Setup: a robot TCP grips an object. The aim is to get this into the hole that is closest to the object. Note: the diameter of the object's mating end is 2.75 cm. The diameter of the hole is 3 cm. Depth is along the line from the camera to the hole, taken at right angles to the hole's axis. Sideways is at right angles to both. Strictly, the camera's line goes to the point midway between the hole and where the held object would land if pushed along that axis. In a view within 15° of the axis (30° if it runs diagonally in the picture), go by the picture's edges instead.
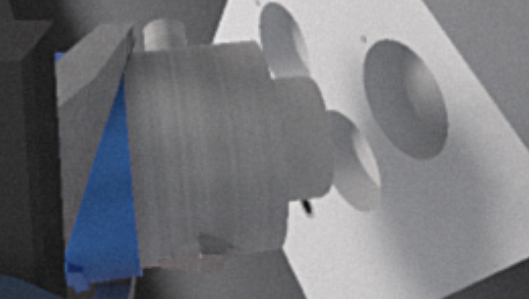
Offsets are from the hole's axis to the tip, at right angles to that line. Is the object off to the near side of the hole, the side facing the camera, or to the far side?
far

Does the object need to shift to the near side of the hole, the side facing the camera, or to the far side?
near

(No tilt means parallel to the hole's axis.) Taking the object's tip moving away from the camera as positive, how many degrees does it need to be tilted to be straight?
12°

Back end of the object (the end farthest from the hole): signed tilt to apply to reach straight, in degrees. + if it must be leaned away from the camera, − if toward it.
-12°

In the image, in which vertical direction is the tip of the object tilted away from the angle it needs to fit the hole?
Down
